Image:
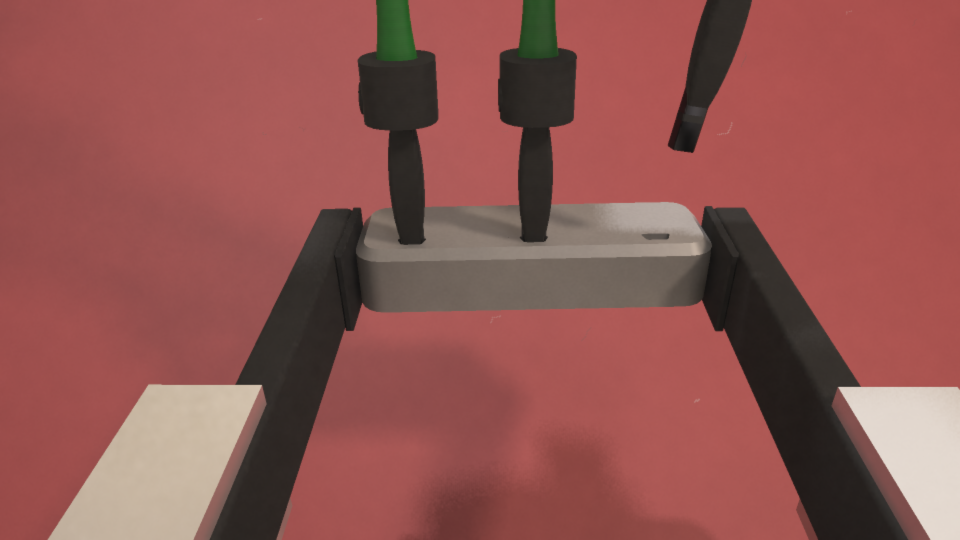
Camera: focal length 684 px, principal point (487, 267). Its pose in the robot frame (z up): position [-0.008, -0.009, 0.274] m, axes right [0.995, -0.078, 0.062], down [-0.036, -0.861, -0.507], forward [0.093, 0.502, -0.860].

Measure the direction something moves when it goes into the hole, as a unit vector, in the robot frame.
[0.03, -0.49, -0.87]

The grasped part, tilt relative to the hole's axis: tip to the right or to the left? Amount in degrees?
Left, 9.6°

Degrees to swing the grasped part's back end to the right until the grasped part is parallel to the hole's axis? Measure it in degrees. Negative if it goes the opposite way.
-9.6

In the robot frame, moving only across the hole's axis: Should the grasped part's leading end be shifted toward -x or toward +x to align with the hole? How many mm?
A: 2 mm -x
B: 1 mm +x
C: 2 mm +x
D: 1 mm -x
D

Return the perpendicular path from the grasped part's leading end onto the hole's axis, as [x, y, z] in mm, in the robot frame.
[-0.8, 5.6, -3.2]

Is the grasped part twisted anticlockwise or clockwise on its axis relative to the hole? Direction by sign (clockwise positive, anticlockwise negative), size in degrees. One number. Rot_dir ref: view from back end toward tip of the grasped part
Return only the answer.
-0.2

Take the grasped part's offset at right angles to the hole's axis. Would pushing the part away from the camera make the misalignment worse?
No

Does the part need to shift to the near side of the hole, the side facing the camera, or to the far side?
far

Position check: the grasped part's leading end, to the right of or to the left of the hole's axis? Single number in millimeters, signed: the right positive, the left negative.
3

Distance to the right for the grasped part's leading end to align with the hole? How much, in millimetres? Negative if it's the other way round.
-3
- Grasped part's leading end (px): (681, 149)
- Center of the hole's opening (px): (656, 236)
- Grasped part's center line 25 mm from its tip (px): (721, 26)
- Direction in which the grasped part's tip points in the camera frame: [-0.15, 0.85, 0.51]
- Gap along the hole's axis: 24 mm
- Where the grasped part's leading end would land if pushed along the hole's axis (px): (668, 249)
